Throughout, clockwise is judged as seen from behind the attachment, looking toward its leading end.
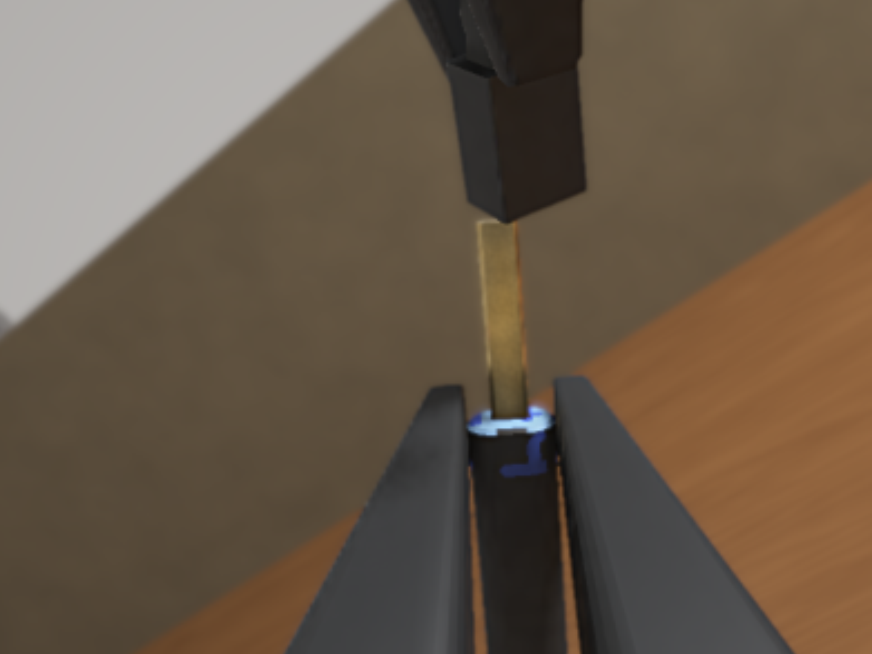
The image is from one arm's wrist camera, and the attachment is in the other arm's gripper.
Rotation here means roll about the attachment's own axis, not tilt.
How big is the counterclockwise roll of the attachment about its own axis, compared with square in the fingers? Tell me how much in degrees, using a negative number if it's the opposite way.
13
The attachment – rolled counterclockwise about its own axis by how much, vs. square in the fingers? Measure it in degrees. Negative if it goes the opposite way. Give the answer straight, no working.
13
